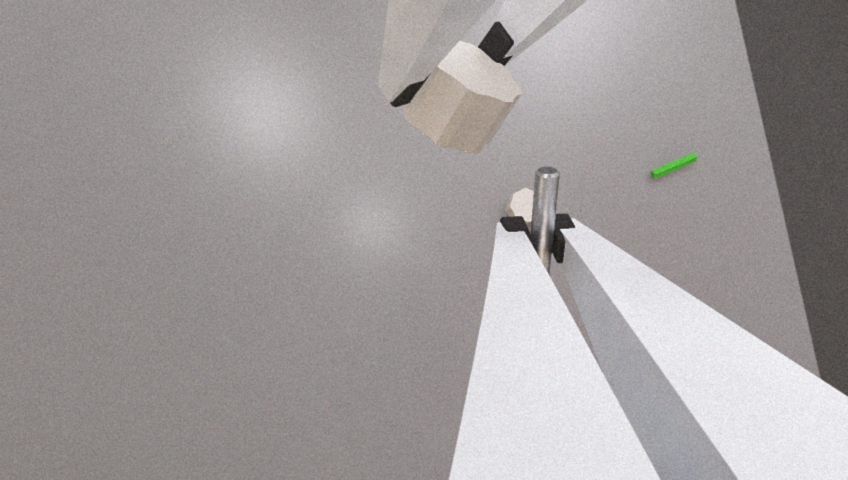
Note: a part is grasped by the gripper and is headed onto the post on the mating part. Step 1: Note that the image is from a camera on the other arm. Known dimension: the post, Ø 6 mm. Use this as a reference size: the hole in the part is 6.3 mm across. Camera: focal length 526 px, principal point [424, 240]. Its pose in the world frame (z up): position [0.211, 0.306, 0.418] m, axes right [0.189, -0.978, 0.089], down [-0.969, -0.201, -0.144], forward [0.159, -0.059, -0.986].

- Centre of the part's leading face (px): [443, 119]
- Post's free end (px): [547, 170]
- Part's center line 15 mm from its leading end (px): [471, 70]
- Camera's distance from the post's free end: 13.4 cm
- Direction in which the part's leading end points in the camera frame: [-0.43, 0.66, 0.62]
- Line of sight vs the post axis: 66.4 degrees
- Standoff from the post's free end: 9.0 mm
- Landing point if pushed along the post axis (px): [444, 152]
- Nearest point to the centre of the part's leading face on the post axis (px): [550, 135]
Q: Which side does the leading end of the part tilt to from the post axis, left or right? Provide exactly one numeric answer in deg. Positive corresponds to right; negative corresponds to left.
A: -29.2
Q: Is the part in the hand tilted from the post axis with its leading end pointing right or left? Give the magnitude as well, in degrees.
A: Left, 29.2 degrees
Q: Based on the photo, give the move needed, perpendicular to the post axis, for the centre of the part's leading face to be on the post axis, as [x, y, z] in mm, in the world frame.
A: [-3.8, -25.0, 14.0]
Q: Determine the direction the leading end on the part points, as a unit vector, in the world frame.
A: [-0.62, 0.26, -0.74]
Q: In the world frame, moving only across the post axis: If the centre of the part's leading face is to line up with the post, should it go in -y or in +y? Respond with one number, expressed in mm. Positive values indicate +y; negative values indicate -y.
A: -25.0
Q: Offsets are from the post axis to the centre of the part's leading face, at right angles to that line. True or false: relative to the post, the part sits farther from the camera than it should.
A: True
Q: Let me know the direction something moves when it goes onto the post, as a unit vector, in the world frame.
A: [-0.74, -0.24, -0.63]
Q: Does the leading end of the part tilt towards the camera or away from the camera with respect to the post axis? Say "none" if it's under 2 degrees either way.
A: Away
